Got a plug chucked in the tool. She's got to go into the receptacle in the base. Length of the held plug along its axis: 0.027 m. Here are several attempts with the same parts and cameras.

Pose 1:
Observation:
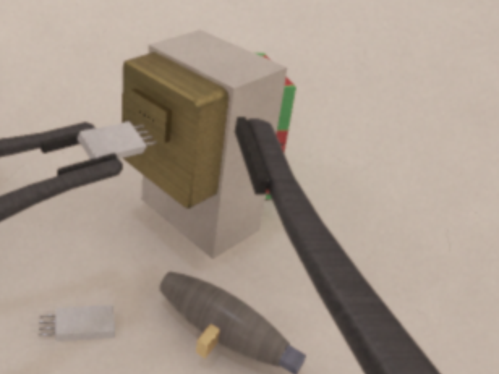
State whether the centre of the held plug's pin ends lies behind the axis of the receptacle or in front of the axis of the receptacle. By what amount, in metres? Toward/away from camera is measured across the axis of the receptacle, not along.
0.012 m in front
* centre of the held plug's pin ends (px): (149, 134)

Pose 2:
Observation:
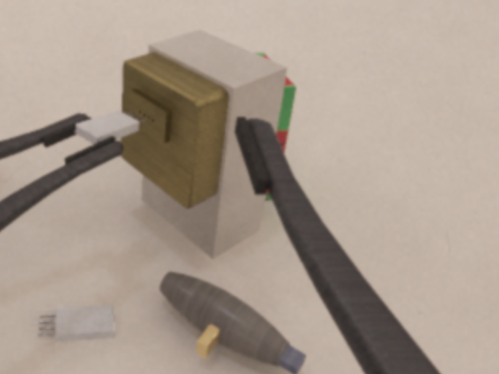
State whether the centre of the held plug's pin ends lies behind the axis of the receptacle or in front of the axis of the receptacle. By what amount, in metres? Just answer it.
0.001 m in front
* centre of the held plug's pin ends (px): (139, 116)

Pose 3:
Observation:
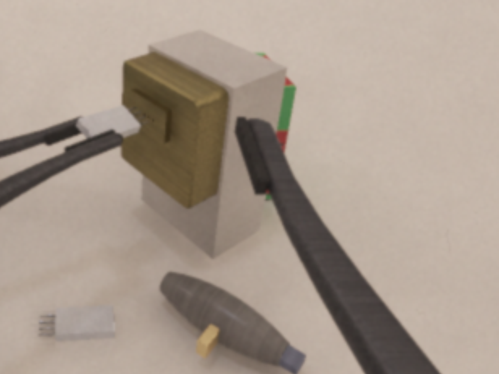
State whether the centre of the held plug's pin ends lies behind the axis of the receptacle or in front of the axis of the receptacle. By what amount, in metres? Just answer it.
0.001 m in front
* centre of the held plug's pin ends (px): (142, 114)

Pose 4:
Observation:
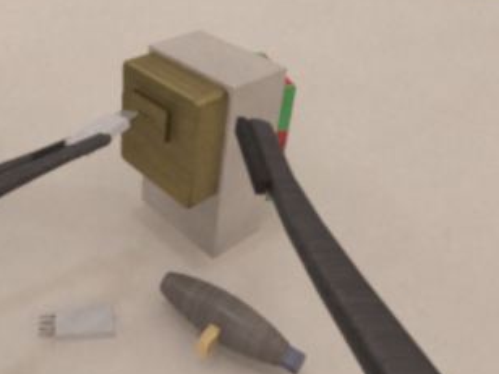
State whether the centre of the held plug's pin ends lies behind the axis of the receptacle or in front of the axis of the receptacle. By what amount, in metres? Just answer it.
0.003 m in front
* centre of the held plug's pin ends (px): (129, 111)
